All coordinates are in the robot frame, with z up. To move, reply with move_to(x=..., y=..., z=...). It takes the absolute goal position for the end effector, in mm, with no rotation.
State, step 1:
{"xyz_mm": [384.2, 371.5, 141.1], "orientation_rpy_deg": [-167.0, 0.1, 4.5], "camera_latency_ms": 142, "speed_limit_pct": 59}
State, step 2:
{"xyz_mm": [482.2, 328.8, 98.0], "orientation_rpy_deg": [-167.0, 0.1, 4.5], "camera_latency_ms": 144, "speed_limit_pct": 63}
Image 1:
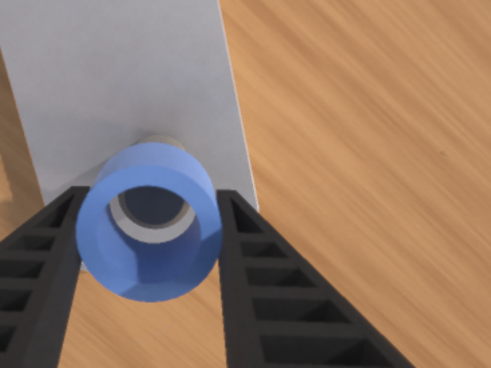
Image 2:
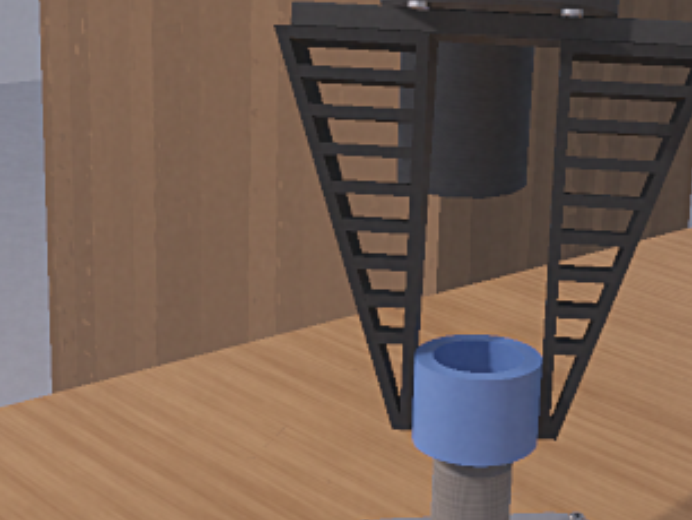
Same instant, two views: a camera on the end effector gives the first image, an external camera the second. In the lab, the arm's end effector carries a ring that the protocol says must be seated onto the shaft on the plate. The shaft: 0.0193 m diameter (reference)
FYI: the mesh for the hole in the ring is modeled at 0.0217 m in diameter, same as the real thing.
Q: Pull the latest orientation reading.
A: [-167.0, 0.1, 4.5]
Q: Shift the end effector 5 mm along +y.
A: move_to(x=482.2, y=333.8, z=98.0)
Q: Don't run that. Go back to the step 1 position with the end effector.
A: move_to(x=384.2, y=371.5, z=141.1)
